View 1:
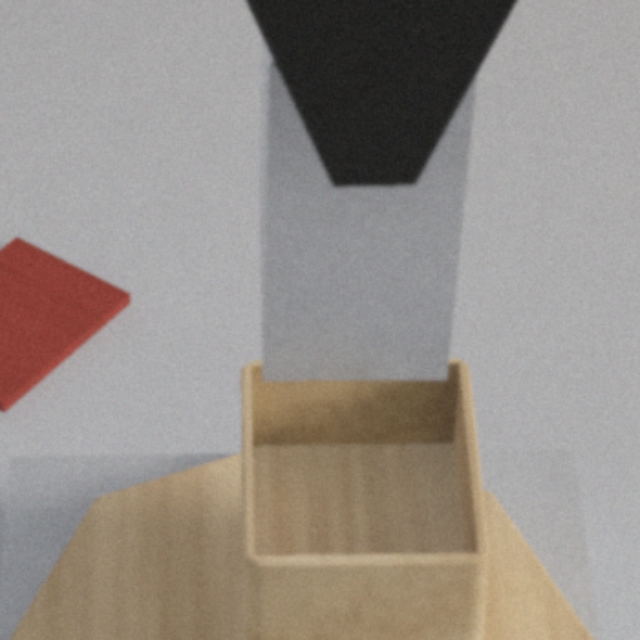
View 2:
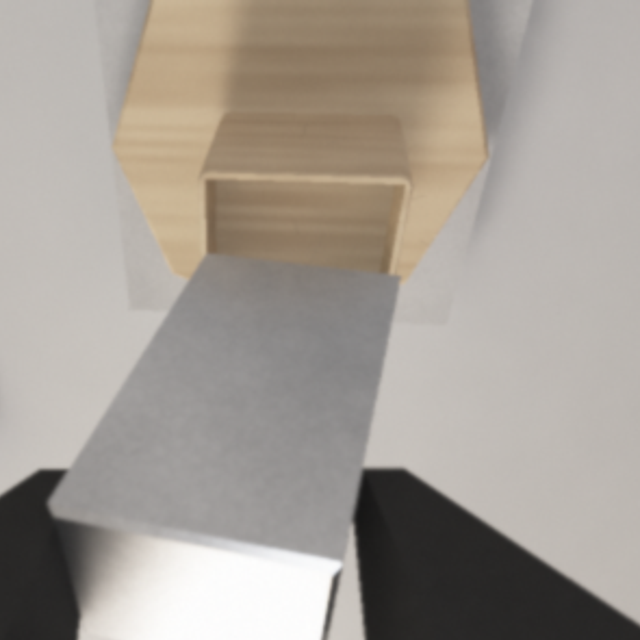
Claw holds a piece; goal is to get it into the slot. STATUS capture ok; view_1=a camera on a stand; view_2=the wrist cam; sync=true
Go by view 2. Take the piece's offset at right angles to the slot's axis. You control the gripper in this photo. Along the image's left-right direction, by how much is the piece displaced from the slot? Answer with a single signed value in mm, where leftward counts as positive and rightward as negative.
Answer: -1 mm
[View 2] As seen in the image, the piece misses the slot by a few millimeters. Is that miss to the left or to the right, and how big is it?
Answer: To the right, 1 mm
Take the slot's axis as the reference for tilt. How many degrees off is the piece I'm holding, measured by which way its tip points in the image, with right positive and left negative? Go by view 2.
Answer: 9°
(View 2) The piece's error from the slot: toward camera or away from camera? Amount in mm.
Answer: Toward camera, 2 mm.
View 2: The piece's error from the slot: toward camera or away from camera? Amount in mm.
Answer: Toward camera, 2 mm.
